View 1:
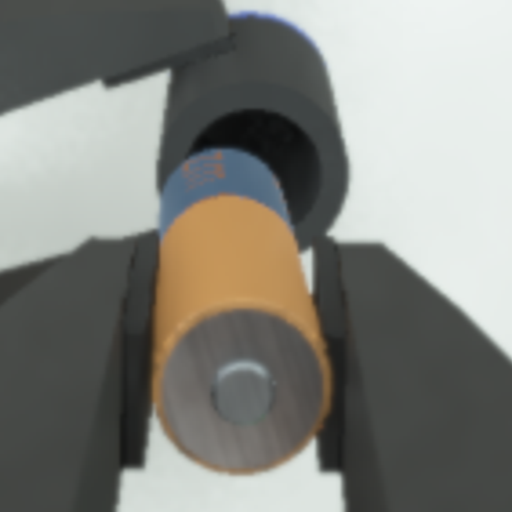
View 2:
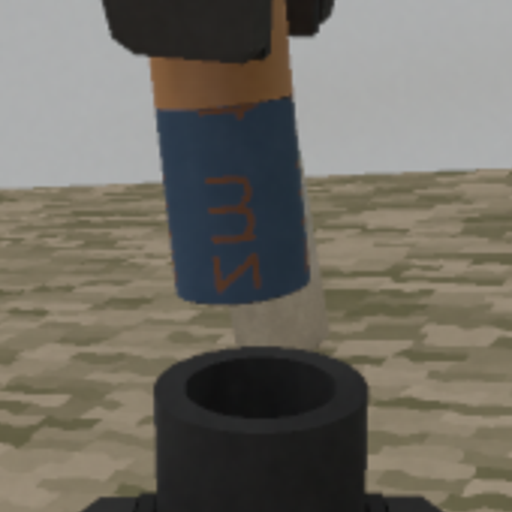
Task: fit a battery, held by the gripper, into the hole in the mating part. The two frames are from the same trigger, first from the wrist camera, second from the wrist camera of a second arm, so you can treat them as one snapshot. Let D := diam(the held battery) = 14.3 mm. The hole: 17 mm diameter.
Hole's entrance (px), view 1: (253, 175)
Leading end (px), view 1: (221, 210)
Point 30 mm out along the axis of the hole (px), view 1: (257, 283)
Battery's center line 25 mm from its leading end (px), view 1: (230, 283)
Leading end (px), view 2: (243, 288)
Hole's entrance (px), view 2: (260, 386)
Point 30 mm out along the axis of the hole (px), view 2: (260, 119)
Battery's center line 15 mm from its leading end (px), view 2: (228, 148)
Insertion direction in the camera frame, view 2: [0.00, 0.96, 0.26]
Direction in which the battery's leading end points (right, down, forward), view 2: [0.10, 0.98, 0.19]
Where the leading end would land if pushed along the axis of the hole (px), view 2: (244, 398)
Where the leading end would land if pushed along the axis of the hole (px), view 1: (222, 169)
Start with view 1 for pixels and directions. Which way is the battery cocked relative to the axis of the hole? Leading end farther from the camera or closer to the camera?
Farther
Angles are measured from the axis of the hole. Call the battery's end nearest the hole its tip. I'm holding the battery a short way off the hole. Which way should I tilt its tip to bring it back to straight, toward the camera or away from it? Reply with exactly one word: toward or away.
toward
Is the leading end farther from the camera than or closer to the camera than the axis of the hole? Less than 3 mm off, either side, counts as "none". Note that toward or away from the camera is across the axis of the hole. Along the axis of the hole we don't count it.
none
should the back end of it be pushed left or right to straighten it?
left
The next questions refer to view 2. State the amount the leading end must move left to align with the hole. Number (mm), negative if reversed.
-1.8
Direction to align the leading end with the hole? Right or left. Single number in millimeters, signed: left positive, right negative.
-1.8
